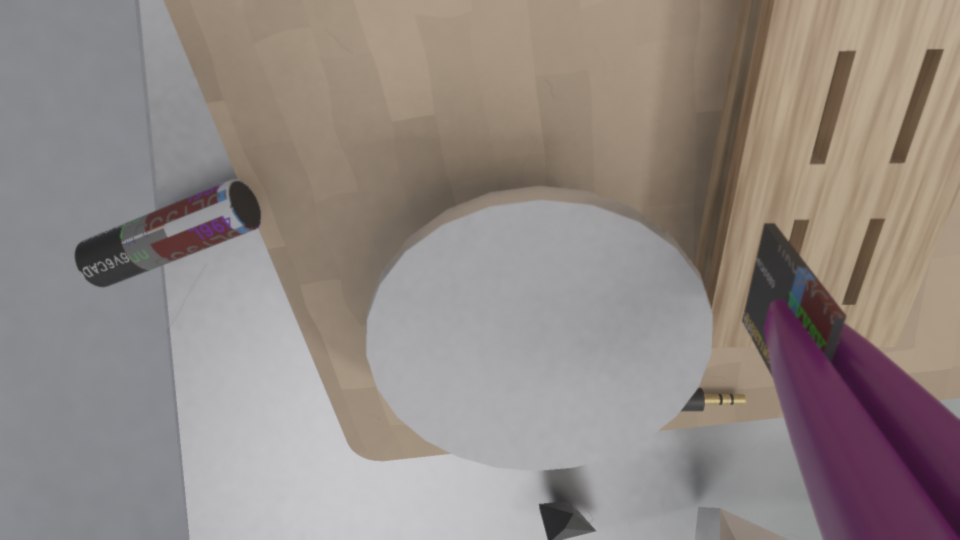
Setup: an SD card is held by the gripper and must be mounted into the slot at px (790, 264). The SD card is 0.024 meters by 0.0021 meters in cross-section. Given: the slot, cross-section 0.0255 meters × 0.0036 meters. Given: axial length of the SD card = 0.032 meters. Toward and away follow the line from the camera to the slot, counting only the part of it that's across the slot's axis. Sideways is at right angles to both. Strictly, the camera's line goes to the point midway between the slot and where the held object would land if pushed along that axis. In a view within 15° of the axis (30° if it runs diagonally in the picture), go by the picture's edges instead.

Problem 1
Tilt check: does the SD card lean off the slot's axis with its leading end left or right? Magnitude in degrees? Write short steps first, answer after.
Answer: Leading end at (757, 273)
10 mm back along its center line: (774, 300)
If it were straight, that would be at (774, 301)
The difference has a component of 0.8 px right
At about 5.44 px/mm, that's 0.8 / 5.44 = 0.1 mm
Its rear end leans asin(0.1 / 10) = 1° that way, so its leading end points left
So: 1° left
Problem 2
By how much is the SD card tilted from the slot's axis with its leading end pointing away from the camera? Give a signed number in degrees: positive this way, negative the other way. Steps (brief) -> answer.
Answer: If it were straight, the SD card would be seen about 39° from end-on
It's seen about 38° from end-on
Its rear end leans 39 - 38 = 1° toward the camera, so its leading end points away from the camera
So: 1
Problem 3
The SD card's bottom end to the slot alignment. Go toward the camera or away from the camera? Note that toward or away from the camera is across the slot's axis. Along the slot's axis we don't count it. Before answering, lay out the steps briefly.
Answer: Leading end at (757, 273), slot at (790, 264)
Gap along the axis ≈ 25.4 mm
Pushed straight in, it lands at (722, 216)
Its miss has a component of 75.3 px toward the camera
Scale that way ≈ 3.33 px/mm
Offset = 75.3 / 3.33 = 22.6 mm
So: away
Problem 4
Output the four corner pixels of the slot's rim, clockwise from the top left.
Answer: (794, 219), (809, 219), (785, 305), (771, 305)
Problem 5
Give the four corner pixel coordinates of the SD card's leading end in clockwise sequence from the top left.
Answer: (763, 222), (774, 222), (751, 320), (741, 320)
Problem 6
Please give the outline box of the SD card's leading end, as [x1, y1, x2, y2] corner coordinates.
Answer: [741, 222, 774, 320]
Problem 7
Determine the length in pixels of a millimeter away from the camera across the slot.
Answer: 3.2
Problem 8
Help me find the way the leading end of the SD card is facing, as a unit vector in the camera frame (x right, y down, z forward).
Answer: [0.02, -0.53, 0.85]
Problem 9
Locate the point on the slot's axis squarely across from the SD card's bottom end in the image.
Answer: (833, 326)
